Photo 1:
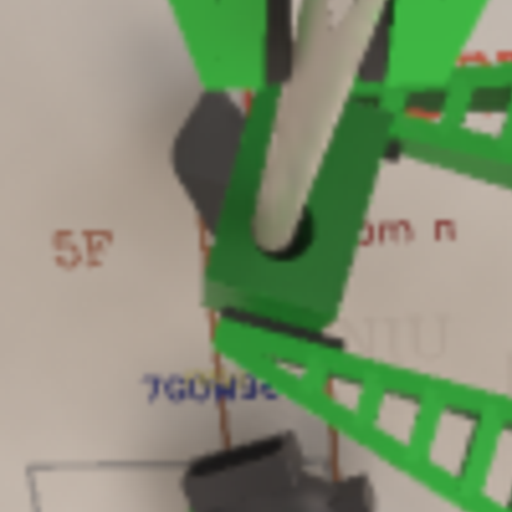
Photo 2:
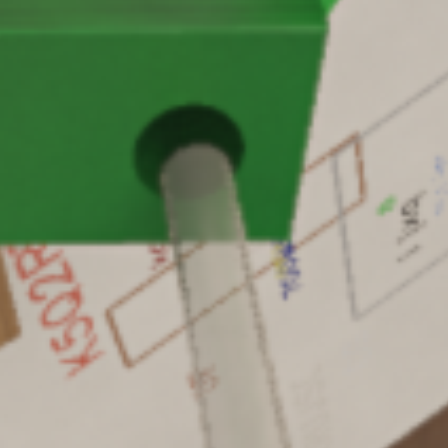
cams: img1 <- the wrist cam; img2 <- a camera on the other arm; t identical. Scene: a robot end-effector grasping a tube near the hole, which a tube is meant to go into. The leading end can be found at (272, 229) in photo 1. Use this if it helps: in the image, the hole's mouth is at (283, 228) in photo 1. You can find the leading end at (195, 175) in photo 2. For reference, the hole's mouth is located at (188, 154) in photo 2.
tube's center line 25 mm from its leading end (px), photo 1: (281, 200)
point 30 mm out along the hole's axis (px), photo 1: (297, 193)
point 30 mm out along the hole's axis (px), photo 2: (238, 423)
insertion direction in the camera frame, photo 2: [-0.03, -0.75, 0.66]
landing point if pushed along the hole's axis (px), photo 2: (194, 169)
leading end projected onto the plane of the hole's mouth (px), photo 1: (272, 230)
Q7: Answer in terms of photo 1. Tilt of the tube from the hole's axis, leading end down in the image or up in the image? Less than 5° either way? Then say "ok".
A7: ok
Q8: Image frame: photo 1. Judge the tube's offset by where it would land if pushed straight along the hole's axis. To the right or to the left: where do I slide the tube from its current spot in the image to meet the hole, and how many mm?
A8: To the right, 2 mm
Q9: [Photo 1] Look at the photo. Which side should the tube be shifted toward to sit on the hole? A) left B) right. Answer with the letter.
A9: B
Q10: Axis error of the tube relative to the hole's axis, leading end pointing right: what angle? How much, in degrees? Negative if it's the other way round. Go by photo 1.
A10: 0
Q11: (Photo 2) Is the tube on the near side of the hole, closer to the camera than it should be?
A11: No
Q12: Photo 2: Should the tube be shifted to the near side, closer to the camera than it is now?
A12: Yes
